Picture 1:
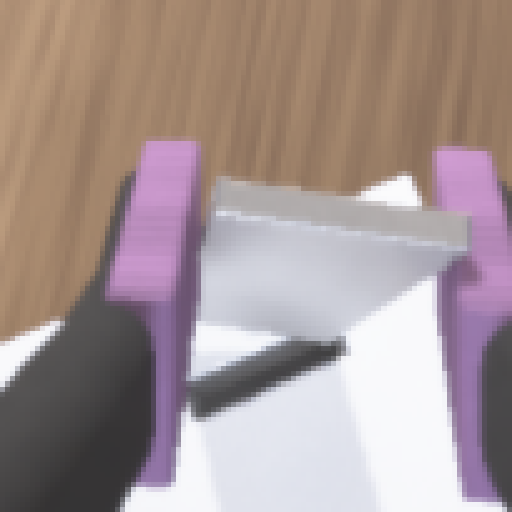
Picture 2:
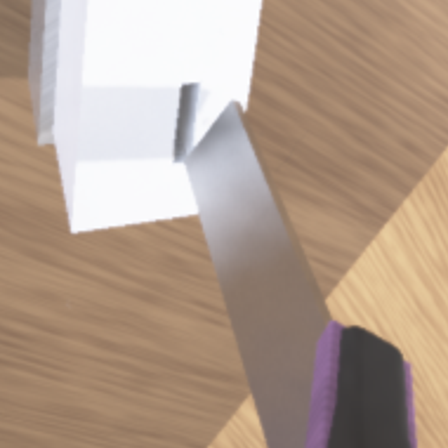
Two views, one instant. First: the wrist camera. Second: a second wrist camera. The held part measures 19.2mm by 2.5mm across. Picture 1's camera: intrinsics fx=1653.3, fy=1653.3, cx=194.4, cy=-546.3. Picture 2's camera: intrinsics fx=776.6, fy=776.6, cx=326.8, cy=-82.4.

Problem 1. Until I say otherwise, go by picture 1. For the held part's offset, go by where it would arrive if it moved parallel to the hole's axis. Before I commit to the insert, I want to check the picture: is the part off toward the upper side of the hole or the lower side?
It's off toward the upper side in the picture.
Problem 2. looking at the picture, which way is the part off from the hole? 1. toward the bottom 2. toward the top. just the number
2
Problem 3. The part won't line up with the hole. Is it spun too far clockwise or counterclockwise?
It's spun 27.9° too far clockwise.
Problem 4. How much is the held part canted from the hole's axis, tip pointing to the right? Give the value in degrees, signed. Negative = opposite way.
-5.8
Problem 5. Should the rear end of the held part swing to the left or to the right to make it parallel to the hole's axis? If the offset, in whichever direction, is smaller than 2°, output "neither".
left
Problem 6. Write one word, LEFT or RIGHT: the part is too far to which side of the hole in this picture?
LEFT
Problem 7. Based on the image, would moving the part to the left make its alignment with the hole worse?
Yes
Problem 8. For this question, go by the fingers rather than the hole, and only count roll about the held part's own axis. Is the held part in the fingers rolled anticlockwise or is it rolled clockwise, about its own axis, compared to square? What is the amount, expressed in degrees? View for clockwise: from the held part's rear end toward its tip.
5.2° clockwise
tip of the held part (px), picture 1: (254, 321)
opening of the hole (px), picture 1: (266, 368)
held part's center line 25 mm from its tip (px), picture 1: (269, 302)
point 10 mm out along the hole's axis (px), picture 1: (264, 363)
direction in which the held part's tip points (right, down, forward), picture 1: [-0.04, 0.53, 0.85]
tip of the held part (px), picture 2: (211, 131)
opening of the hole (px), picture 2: (186, 124)
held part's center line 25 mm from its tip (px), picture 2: (239, 210)
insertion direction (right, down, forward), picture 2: [-0.40, -0.32, 0.86]
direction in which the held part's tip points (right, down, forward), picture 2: [-0.35, -0.41, 0.84]
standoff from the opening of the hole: 3 mm
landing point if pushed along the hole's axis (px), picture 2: (207, 124)
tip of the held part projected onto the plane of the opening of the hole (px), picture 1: (254, 323)
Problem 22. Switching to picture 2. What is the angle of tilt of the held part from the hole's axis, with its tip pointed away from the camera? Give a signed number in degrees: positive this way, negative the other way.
-3.8
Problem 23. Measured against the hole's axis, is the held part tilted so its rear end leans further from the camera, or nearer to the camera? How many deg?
3.8° further
